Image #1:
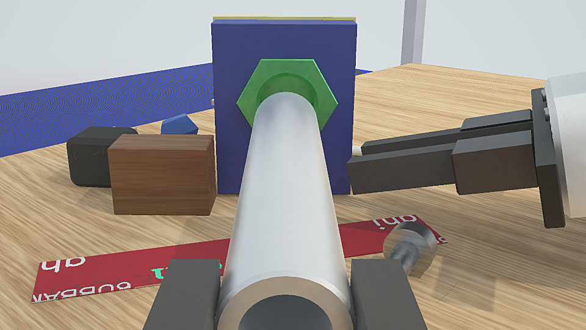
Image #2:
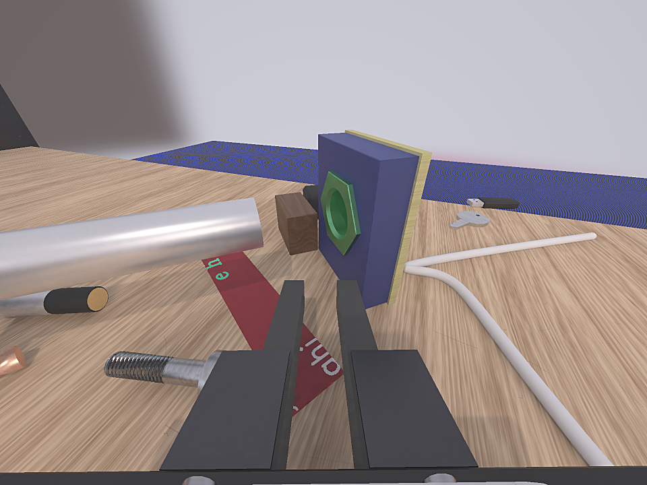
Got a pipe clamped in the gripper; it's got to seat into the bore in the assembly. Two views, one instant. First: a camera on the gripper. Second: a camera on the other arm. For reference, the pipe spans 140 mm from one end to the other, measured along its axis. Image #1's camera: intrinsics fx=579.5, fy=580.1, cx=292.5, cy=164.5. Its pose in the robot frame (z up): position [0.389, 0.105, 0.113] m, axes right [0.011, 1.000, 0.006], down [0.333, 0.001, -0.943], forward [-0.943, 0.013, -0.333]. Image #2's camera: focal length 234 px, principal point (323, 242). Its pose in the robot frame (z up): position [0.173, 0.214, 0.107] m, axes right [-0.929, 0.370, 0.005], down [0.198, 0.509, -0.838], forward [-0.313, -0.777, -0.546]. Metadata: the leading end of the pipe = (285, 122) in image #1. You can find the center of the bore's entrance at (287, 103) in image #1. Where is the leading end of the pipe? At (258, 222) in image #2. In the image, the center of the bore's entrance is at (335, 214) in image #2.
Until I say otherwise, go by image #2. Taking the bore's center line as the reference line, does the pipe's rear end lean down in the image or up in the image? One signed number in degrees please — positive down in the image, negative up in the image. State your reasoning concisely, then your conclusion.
Tip at (258, 222)
50 mm back along its center line: (142, 242)
If it were straight, that would be at (142, 242)
The difference has a component of 0.0 px up in the image
At about 2.31 px/mm, that's 0.0 / 2.31 = 0.0 mm
Its rear end leans asin(0.0 / 50) = 0° that way
Answer: 0

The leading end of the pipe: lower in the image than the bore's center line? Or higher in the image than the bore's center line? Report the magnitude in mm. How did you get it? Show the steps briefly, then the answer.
Tip at (258, 222), bore at (335, 214)
Gap along the axis ≈ 42.7 mm
Pushed straight in, it lands at (335, 209)
Its miss has a component of 4.4 px up in the image
Scale that way ≈ 1.79 px/mm
Offset = 4.4 / 1.79 = 2.5 mm
Answer: 2.5 mm higher

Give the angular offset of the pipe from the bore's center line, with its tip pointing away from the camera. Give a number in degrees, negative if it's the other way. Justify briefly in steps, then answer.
If it were straight, the pipe would be seen about 86° from end-on
It's seen about 86° from end-on
Its rear end leans 86 - 86 = 0°
Answer: 0

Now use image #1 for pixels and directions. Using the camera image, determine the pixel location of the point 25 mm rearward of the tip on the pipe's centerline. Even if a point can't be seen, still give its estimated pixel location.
(285, 141)

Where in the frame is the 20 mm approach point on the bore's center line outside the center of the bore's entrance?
(287, 114)

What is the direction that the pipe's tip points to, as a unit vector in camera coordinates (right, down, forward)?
[-0.01, -0.33, 0.94]

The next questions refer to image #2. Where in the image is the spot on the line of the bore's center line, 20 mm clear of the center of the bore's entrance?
(301, 220)

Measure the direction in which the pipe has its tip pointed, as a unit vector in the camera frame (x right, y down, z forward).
[0.93, -0.20, 0.31]

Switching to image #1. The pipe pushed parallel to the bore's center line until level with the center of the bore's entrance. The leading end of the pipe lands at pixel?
(285, 98)
